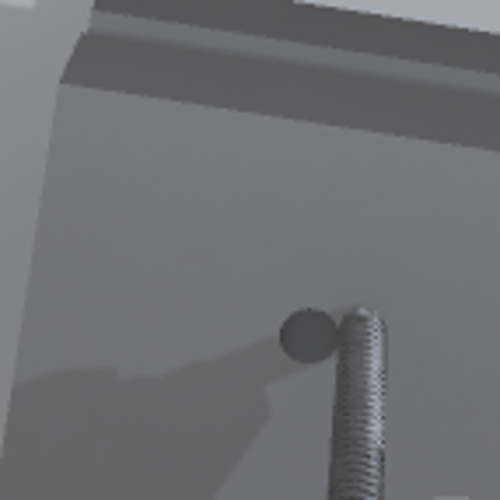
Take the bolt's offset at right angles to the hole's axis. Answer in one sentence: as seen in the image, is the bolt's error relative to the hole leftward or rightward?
Its error is rightward.

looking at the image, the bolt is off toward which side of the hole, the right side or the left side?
the right side

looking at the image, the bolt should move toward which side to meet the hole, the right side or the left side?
the left side

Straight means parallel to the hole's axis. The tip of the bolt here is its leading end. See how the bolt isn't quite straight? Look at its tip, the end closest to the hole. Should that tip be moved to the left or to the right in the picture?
Left

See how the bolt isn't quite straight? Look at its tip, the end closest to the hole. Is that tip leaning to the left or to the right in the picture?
Right

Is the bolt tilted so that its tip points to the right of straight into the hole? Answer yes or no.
yes

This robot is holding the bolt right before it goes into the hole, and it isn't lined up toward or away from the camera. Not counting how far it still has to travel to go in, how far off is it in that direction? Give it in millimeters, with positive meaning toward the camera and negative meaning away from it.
+0.7 mm

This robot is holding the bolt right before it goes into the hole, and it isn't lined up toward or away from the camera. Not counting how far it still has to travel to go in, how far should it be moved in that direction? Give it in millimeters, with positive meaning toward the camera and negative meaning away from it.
-0.7 mm

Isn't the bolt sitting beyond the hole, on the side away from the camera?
No

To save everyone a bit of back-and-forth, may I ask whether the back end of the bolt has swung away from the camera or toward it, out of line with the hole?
Away
